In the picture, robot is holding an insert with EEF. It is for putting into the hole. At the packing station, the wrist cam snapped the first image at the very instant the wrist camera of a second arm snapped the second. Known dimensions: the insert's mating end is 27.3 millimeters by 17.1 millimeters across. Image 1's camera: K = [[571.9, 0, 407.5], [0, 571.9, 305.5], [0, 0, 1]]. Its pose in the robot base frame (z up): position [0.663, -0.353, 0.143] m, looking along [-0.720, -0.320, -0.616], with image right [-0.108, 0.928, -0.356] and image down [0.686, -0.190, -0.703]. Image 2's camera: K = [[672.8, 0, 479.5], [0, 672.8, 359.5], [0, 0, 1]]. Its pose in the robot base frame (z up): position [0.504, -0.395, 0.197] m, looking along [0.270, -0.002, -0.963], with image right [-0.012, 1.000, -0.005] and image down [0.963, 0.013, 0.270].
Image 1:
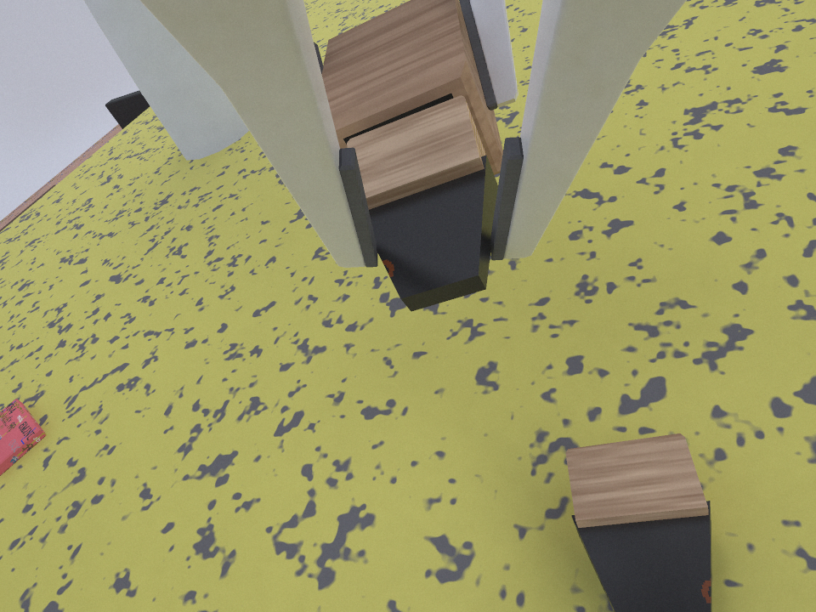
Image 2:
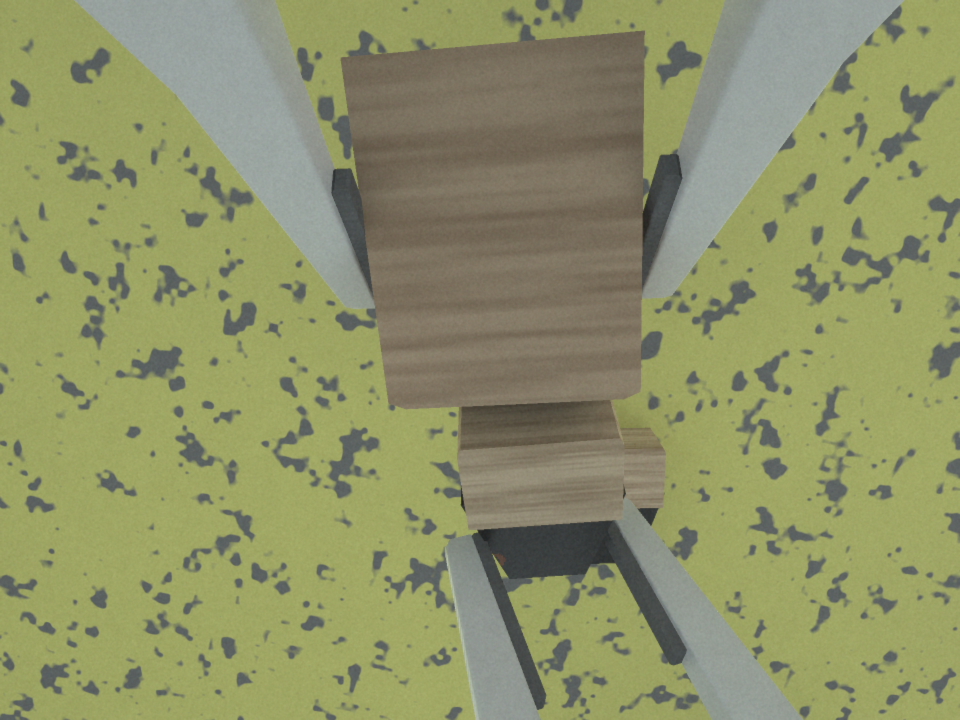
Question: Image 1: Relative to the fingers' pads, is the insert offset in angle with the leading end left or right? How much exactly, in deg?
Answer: Left, 5°
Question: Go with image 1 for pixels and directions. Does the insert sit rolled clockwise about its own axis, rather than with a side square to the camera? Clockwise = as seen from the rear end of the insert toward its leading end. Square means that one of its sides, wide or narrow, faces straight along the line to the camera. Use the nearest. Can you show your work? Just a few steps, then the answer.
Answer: Across its leading end, its midline runs from (365, 162) to (471, 122)
Square to the camera, that would run from (361, 153) to (473, 132)
So it's rolled about 13° counterclockwise
Answer: No
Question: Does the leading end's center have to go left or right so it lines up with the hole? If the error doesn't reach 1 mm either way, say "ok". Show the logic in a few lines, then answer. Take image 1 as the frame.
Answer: Leading end at (417, 143), hole at (410, 146)
Gap along the axis ≈ 5.5 mm
Pushed straight in, it lands at (416, 130)
Its miss has a component of 6.2 px right
Scale that way ≈ 4.22 px/mm
Offset = 6.2 / 4.22 = 1.5 mm
Answer: Left
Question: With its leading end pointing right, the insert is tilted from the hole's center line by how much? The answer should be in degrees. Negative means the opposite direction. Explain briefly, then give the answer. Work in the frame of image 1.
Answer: Leading end at (417, 143)
30 mm back along its center line: (435, 248)
If it were straight, that would be at (420, 227)
The difference has a component of 15.1 px right
At about 5.09 px/mm, that's 15.1 / 5.09 = 3.0 mm
Its rear end leans asin(3.0 / 30) = 6° that way, so its leading end points left
Answer: -6
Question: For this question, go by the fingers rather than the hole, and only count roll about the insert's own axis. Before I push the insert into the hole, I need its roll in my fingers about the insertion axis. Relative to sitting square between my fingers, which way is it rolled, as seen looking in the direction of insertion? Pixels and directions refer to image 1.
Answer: Counterclockwise
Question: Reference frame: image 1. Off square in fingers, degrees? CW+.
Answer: -18°
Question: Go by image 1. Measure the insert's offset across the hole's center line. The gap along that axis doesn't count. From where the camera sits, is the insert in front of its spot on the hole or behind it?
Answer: in front
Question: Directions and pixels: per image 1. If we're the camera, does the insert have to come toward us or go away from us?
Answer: away from us
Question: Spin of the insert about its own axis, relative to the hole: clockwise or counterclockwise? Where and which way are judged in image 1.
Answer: Clockwise
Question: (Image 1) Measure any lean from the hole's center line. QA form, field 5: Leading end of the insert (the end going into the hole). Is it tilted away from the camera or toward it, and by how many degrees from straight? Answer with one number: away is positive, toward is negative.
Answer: -12°
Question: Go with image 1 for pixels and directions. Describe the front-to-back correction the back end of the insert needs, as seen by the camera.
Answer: Leaning toward the camera
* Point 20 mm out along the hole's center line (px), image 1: (412, 197)
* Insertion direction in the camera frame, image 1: [-0.01, -0.73, 0.68]
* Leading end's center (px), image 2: (536, 412)
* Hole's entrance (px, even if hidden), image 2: (517, 376)
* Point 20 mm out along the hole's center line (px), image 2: (523, 475)
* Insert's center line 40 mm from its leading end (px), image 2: (546, 562)
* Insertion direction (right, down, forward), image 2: [-0.08, -0.93, -0.36]
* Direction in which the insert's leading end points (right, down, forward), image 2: [-0.10, -0.82, -0.57]
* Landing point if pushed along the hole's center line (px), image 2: (534, 383)
